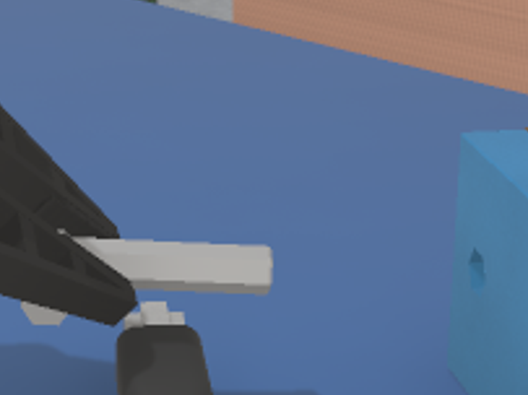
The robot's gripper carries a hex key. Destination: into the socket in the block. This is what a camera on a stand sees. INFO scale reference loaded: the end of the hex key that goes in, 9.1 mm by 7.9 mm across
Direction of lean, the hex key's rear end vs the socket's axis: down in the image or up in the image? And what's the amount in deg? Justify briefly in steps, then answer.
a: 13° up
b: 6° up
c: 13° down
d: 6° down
Tip at x=270, y=270
30 mm back along its center line: x=108, y=263
If it were straight, that would be at x=110, y=281
The difference has a component of 18.0 px up in the image
At about 5.45 px/mm, that's 18.0 / 5.45 = 3.3 mm
Its rear end leans asin(3.3 / 30) = 6° that way, so its tip points down in the image
Answer: b

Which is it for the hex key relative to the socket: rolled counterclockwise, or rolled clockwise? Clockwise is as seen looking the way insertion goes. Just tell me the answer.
clockwise

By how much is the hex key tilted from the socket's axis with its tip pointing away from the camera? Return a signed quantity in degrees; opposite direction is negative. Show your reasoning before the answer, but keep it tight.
If it were straight, the hex key would be seen about 77° from end-on
It's seen about 85° from end-on
Its rear end leans 85 - 77 = 8° away from the camera, so its tip points toward the camera
Answer: -8

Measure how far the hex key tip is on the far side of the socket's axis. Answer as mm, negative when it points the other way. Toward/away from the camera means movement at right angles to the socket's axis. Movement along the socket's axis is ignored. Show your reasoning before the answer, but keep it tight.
Tip at x=270, y=270, socket at x=477, y=272
Gap along the axis ≈ 38.8 mm
Pushed straight in, it lands at x=468, y=257
Its miss has a component of 7.1 px away from the camera
Scale that way ≈ 1.72 px/mm
Offset = 7.1 / 1.72 = 4.1 mm
Answer: 4.1
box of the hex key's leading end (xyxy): [268, 250, 272, 290]
